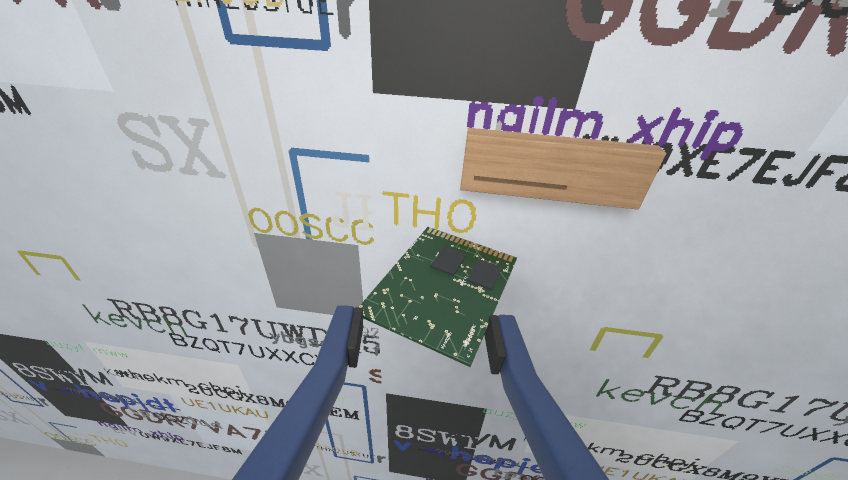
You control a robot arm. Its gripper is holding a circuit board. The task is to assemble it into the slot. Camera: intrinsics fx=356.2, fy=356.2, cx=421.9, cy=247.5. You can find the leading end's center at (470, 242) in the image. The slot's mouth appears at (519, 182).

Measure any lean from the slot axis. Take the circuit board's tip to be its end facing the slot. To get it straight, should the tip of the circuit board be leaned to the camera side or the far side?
Lean it 4° to the camera side.
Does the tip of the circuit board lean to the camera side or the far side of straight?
It leans to the far side, by 4°.
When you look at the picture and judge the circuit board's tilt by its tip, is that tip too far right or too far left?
The tip is too far right.
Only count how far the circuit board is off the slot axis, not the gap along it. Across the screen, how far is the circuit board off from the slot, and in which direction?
20.7 mm to the left
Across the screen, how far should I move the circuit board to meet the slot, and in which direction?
20.7 mm to the right
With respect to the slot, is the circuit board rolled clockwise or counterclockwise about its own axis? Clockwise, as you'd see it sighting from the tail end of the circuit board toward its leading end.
clockwise
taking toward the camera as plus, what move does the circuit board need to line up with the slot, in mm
+12.8 mm
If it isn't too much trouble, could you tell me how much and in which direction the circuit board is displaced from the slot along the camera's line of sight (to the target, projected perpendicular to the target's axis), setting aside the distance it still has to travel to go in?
12.8 mm away from the camera
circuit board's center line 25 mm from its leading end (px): (446, 280)
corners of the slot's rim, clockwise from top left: (474, 175), (567, 185), (566, 190), (473, 180)
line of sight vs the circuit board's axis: 38 degrees
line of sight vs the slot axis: 27 degrees
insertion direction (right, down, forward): [0.14, -0.60, 0.79]
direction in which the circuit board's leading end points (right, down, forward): [0.43, -0.53, 0.73]
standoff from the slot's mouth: 23.4 mm
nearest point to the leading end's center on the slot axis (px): (524, 212)
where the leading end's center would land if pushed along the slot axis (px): (472, 212)
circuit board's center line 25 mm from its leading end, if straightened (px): (468, 285)
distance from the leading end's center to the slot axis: 24.3 mm
